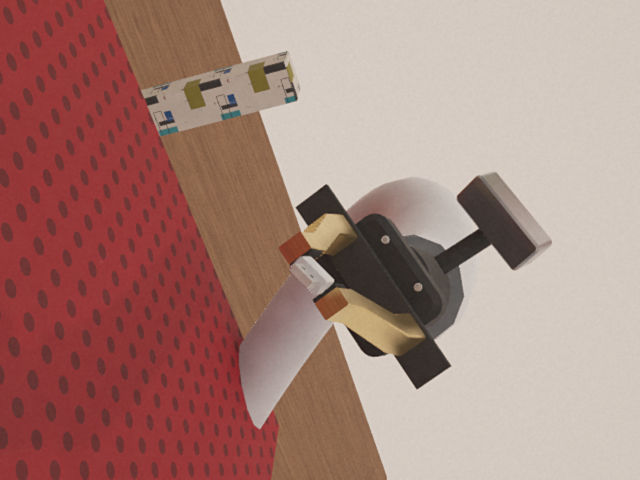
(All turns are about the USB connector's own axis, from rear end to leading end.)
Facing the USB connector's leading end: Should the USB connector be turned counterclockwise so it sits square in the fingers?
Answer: No
